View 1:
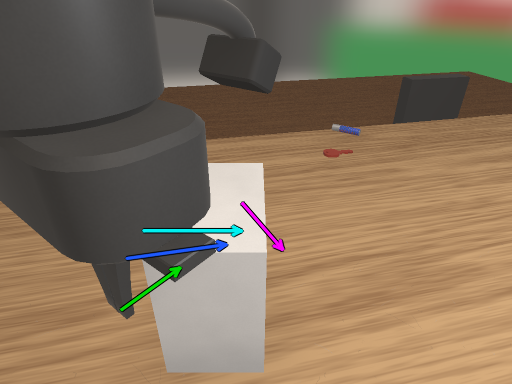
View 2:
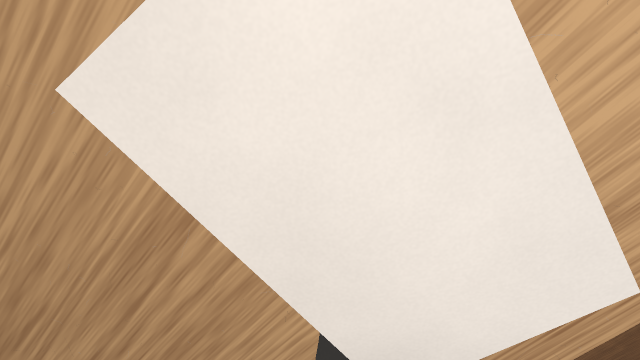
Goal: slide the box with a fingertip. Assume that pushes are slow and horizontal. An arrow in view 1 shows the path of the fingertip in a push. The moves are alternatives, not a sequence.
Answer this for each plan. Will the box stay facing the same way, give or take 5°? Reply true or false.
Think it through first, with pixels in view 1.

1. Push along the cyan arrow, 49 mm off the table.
Center of mass: (218, 260)
Path: (143, 230) to (241, 230)
Looking along the push, its line passes 27 mm left of the center of mass.
Pushing on the left turns it clockwise.
Answer: false

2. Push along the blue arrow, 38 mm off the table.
Center of mass: (218, 260)
Path: (127, 258) to (225, 244)
Looking along the push, its line passes 24 mm left of the center of mass.
Pushing on the left turns it clockwise.
Answer: false
